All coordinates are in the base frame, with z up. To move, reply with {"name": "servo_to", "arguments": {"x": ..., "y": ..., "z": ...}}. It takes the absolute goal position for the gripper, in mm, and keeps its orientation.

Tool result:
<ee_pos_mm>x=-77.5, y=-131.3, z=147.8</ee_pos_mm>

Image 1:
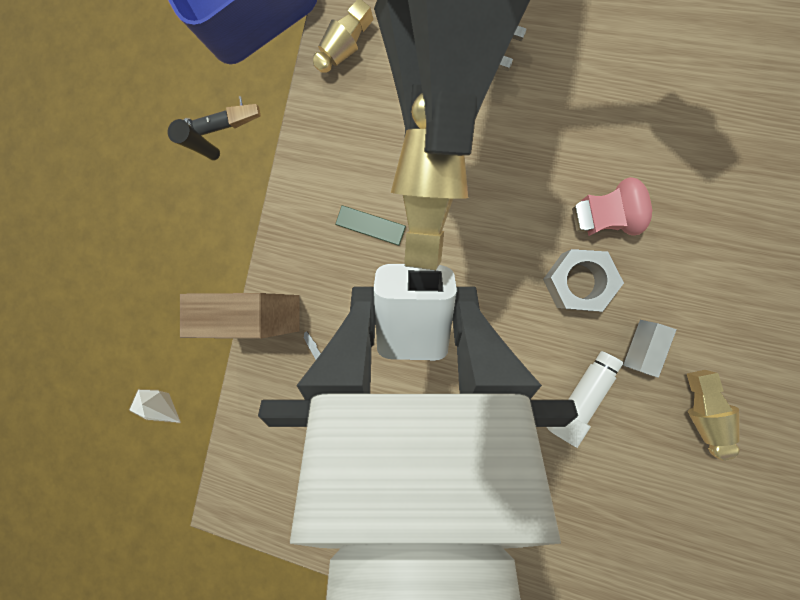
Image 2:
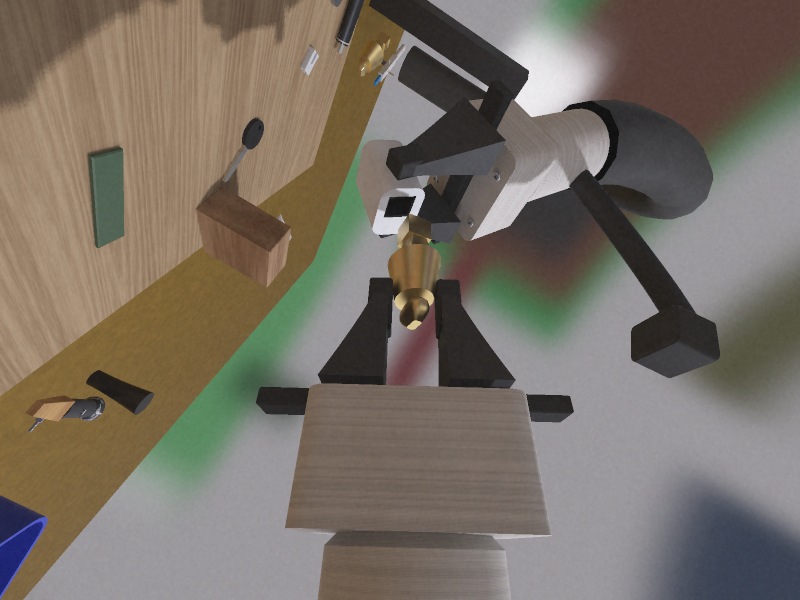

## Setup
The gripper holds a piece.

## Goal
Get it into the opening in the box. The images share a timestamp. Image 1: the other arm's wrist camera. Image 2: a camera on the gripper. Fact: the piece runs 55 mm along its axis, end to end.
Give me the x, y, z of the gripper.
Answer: x=-77.5, y=-131.3, z=147.8
